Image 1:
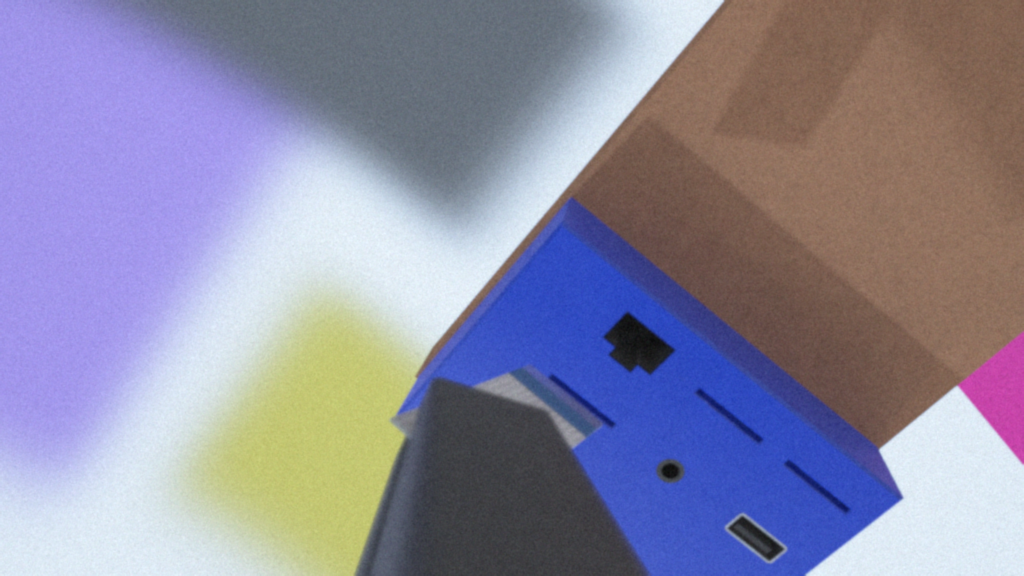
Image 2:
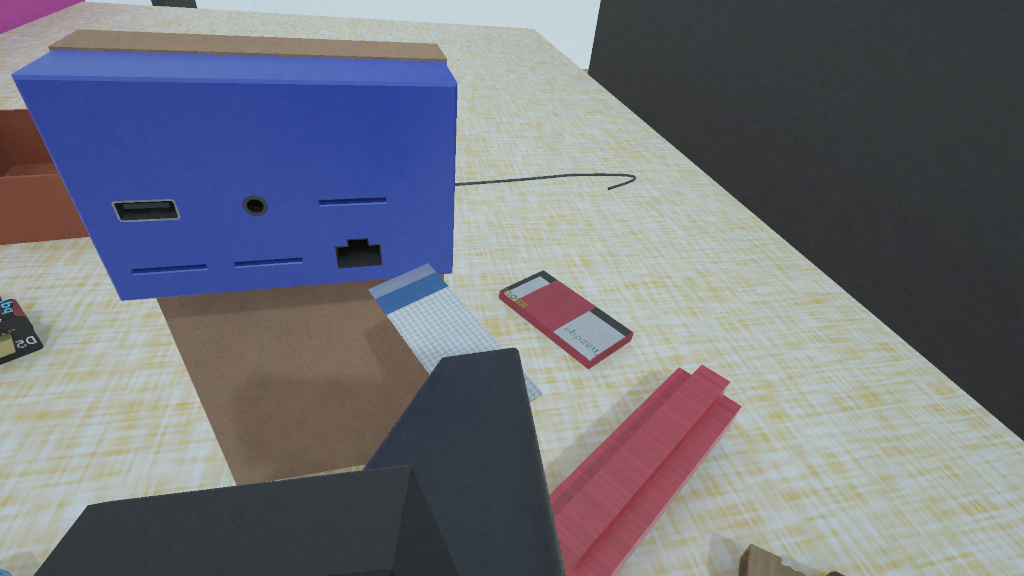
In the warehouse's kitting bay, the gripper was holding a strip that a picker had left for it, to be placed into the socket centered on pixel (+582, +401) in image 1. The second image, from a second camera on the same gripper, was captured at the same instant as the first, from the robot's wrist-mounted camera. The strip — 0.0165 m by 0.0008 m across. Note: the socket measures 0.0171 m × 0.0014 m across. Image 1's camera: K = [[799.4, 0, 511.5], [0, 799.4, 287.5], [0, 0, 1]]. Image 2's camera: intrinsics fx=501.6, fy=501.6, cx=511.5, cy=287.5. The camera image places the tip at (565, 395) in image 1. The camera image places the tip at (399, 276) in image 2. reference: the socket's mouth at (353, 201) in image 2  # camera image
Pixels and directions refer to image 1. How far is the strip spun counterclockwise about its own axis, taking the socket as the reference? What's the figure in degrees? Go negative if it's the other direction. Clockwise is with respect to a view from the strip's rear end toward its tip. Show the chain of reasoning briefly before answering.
Across its tip, its midline runs from (529, 365) to (602, 425)
Matched to the socket, that would run from (532, 361) to (598, 429)
So it's rolled about 7° counterclockwise
Answer: 7

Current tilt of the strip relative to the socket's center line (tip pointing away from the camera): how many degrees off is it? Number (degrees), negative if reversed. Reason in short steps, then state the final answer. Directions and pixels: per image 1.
Tip at (565, 395)
10 mm back along its center line: (545, 405)
If it were straight, that would be at (559, 423)
The difference has a component of 12.9 px towards the camera
At about 5.39 px/mm, that's 12.9 / 5.39 = 2.4 mm
Its rear end leans asin(2.4 / 10) = 14° that way, so its tip points away from the camera
Answer: 14

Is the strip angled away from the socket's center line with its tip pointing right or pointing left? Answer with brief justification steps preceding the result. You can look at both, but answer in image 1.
Tip at (565, 395)
10 mm back along its center line: (545, 405)
If it were straight, that would be at (559, 423)
The difference has a component of 16.8 px left
At about 6.14 px/mm, that's 16.8 / 6.14 = 2.7 mm
Its rear end leans asin(2.7 / 10) = 16° that way, so its tip points right
Answer: Right

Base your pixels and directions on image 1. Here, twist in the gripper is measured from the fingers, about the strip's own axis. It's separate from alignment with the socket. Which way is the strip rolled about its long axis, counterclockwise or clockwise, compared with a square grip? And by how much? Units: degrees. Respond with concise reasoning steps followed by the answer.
Across its tip, its midline runs from (529, 365) to (602, 425)
Square in the fingers, that would run from (528, 367) to (603, 424)
So it's rolled about 2° clockwise
Answer: Clockwise, 2°

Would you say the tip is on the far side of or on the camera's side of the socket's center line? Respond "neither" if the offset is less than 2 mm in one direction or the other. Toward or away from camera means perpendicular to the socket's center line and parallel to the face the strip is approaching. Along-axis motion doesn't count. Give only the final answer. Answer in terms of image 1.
Camera's side

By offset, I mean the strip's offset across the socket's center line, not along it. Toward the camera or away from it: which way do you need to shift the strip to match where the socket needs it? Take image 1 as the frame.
Away

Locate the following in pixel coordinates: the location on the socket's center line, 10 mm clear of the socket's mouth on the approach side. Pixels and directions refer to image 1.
(578, 425)

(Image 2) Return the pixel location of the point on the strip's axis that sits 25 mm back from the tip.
(450, 341)

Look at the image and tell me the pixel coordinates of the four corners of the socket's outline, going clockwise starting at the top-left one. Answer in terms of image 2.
(319, 200), (386, 198), (386, 202), (319, 205)

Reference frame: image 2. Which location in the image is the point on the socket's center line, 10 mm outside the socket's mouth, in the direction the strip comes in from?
(354, 220)

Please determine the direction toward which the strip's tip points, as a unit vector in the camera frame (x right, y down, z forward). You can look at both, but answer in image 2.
[-0.58, -0.58, 0.57]

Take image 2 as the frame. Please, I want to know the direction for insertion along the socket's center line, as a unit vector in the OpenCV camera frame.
[-0.27, -0.60, 0.75]

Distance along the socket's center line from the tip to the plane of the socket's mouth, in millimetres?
22.8 mm

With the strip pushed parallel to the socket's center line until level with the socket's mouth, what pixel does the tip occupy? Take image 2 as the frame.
(391, 229)

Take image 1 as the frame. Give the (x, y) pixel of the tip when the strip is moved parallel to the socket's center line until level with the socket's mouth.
(575, 342)
